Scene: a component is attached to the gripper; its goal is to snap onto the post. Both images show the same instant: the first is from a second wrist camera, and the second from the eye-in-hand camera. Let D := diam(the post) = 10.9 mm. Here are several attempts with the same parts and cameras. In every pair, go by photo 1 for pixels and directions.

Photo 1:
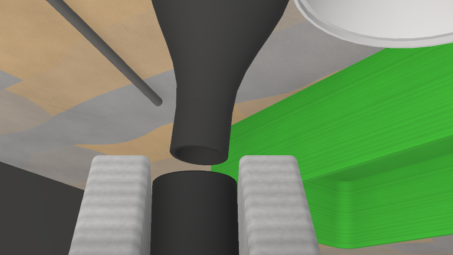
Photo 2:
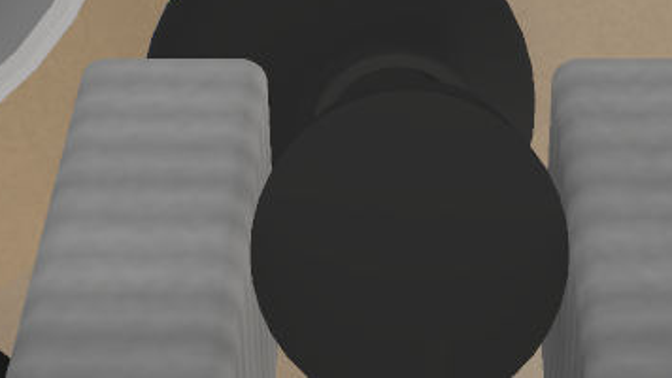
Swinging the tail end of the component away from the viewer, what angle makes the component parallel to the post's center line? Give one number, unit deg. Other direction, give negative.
-0.4
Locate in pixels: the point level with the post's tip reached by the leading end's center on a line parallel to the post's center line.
x=198, y=149
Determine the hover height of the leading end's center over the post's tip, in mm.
6.1 mm

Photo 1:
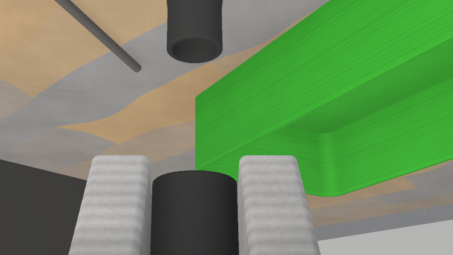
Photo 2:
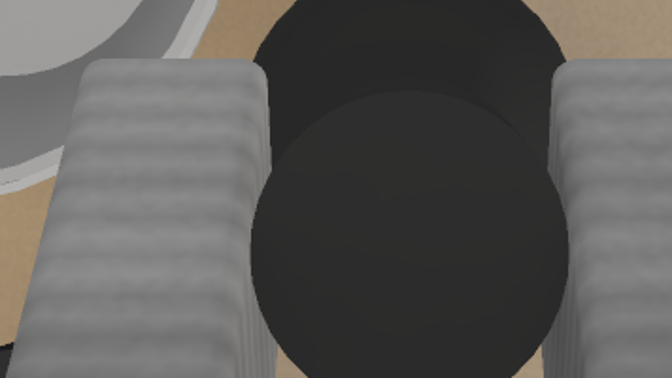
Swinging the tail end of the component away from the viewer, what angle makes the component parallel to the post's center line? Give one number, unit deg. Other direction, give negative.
0.0
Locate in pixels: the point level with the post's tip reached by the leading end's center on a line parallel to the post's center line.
x=194, y=50
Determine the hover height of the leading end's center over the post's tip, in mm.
26.4 mm

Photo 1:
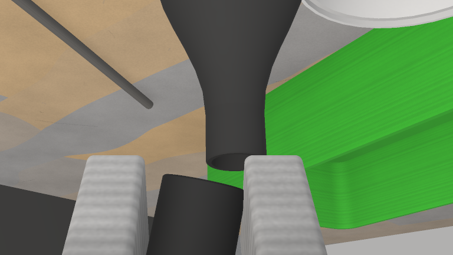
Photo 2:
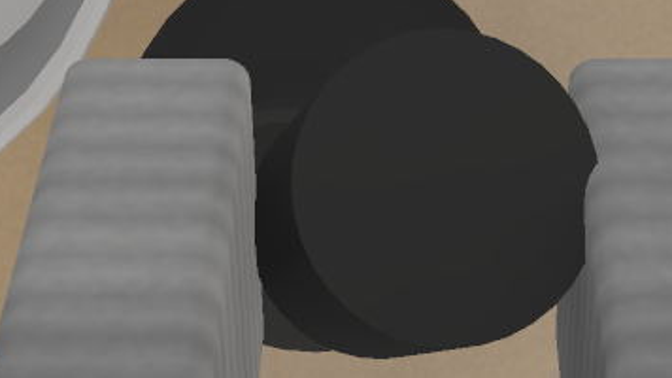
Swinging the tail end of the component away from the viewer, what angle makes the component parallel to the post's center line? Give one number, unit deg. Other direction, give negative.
-11.3
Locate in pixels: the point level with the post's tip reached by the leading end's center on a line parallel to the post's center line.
x=204, y=161
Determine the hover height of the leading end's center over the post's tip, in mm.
4.0 mm

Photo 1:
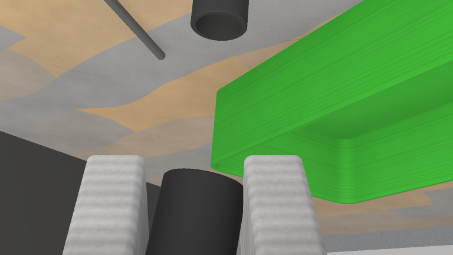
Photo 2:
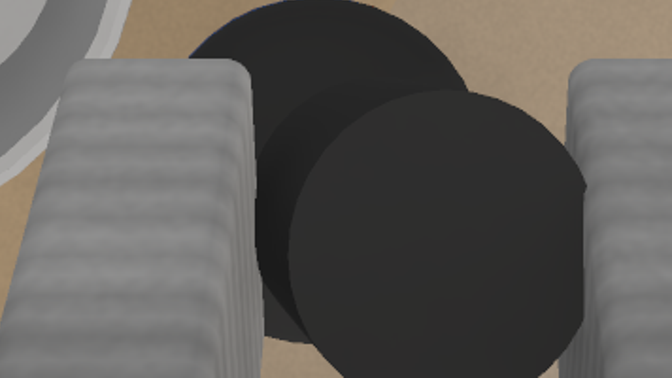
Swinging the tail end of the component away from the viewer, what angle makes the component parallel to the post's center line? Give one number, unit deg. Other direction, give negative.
-0.1
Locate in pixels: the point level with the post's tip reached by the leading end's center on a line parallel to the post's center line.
x=217, y=36
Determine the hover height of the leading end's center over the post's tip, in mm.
29.7 mm

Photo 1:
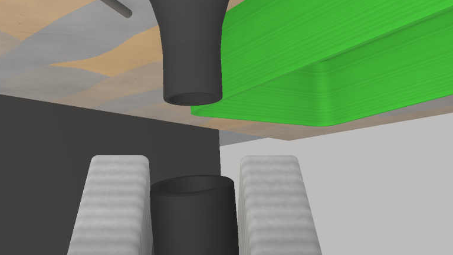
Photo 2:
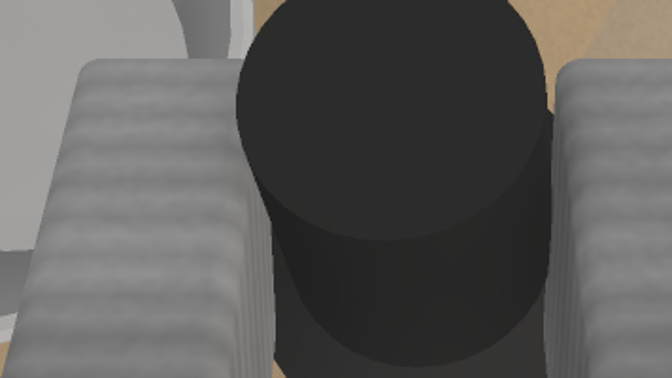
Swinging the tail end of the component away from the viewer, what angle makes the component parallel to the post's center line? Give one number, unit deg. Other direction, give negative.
-18.1
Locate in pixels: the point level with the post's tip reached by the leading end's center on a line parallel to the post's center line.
x=188, y=95
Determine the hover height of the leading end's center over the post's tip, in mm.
15.7 mm

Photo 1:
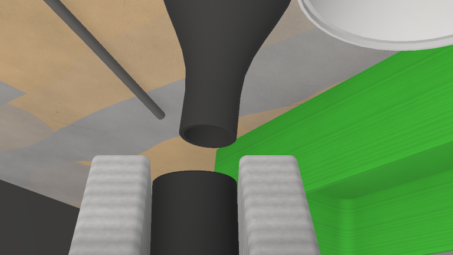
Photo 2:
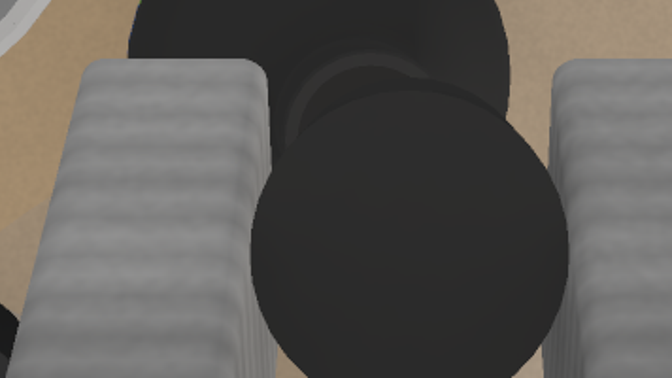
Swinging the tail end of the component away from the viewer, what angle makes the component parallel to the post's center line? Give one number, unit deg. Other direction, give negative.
-3.3
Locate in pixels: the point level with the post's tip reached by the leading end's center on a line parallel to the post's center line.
x=201, y=129
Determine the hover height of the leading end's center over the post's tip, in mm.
10.2 mm
